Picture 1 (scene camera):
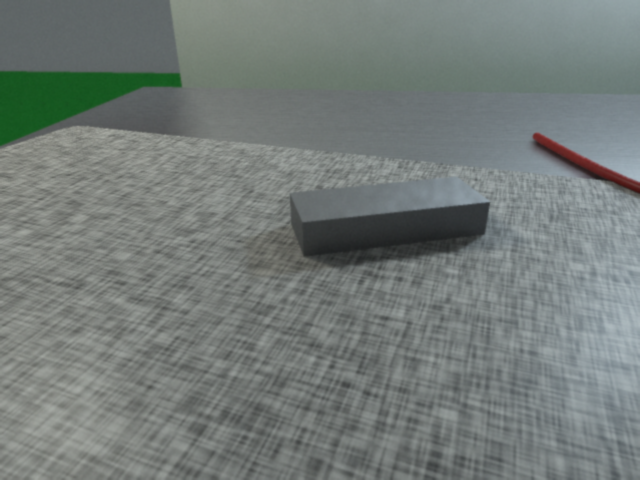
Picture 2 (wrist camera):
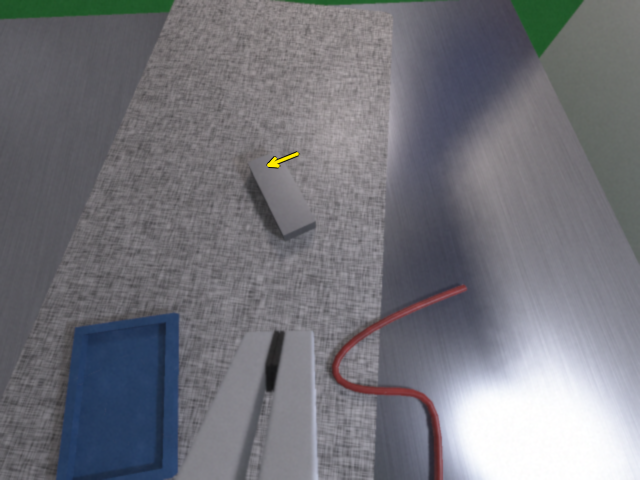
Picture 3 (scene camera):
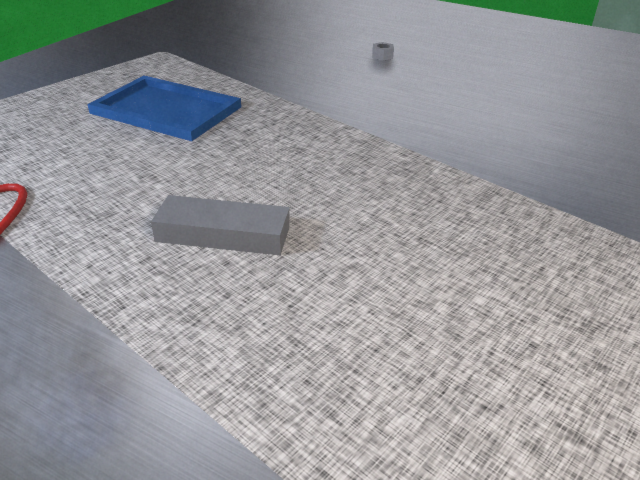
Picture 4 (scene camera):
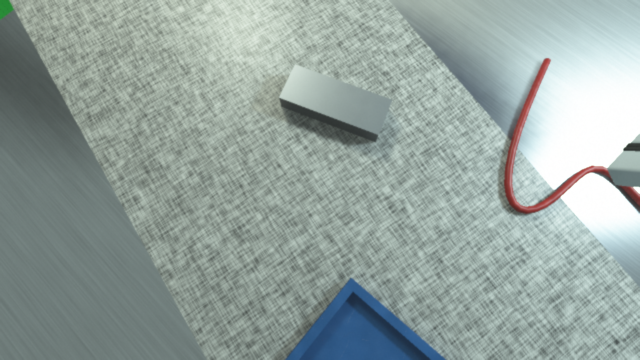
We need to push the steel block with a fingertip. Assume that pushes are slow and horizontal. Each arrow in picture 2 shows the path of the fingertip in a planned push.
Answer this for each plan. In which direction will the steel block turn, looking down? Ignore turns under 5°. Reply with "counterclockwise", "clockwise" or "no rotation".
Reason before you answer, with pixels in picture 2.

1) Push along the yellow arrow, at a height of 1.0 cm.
Center of mass: (281, 194)
Path: (297, 153) to (269, 165)
Looking along the push, its line passes 4.0 cm right of the center of mass.
Pushing on the right turns it counterclockwise.
Answer: counterclockwise
